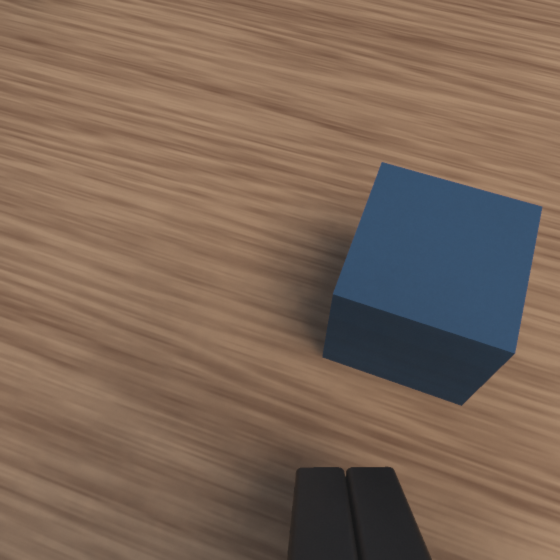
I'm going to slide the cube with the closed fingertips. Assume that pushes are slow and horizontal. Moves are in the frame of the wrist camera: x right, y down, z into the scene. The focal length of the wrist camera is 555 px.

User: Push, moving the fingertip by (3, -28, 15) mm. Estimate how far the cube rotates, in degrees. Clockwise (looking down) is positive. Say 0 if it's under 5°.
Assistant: 14
